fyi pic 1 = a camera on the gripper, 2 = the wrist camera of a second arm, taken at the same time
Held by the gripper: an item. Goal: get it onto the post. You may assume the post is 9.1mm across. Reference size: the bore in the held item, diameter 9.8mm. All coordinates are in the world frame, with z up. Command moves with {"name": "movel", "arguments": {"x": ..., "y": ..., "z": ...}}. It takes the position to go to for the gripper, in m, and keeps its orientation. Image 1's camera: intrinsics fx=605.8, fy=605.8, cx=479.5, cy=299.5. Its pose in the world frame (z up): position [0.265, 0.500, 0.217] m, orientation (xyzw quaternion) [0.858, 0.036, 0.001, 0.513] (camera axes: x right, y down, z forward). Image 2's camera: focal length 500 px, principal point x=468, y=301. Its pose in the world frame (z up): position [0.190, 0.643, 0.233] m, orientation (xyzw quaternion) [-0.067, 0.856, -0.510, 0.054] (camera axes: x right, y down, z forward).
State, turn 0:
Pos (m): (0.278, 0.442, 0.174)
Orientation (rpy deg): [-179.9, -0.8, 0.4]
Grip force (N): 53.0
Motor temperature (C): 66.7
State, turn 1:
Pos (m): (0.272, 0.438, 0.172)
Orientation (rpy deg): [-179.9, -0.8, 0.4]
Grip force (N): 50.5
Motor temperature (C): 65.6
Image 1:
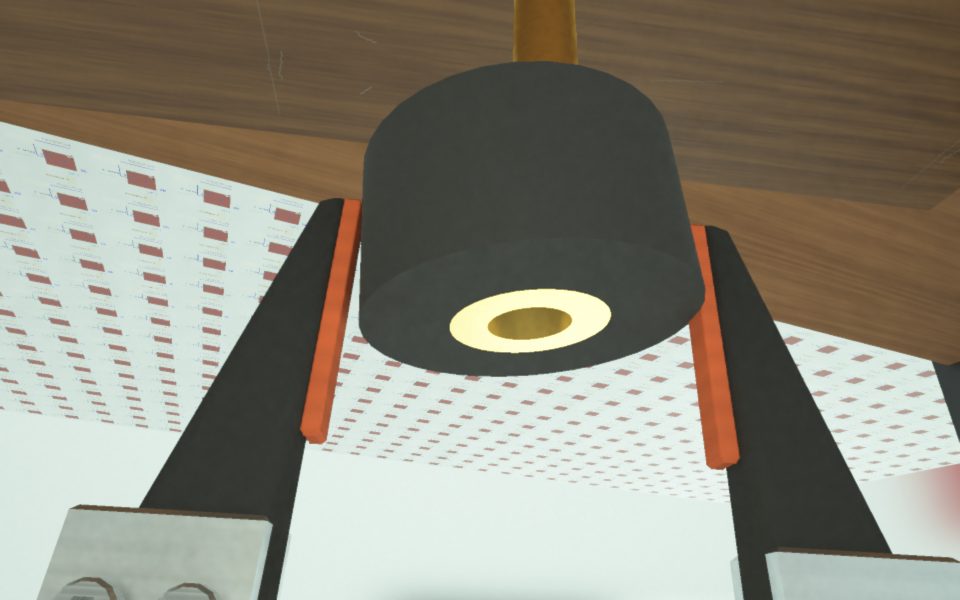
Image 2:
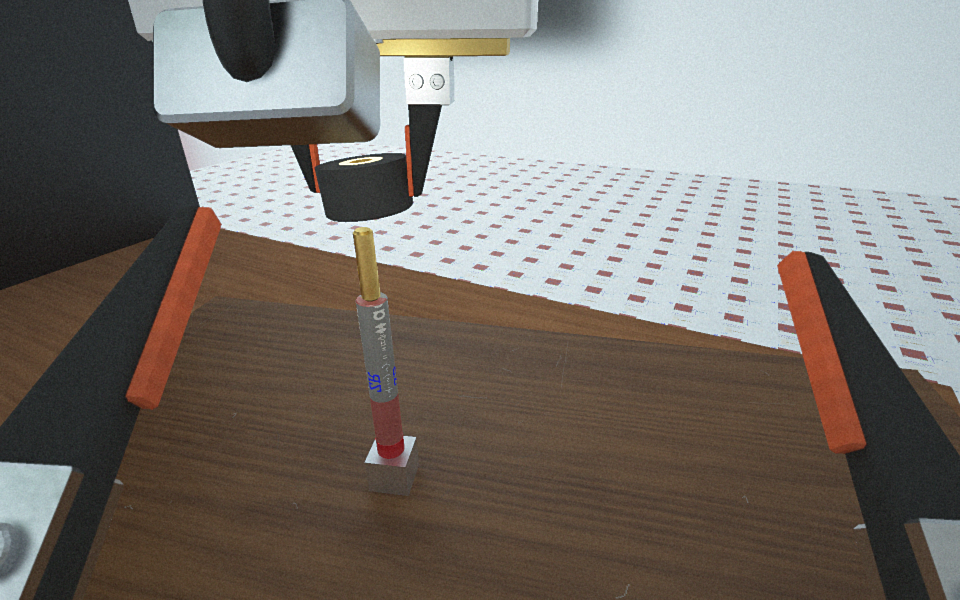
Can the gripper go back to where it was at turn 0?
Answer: {"name": "movel", "arguments": {"x": 0.278, "y": 0.442, "z": 0.174}}
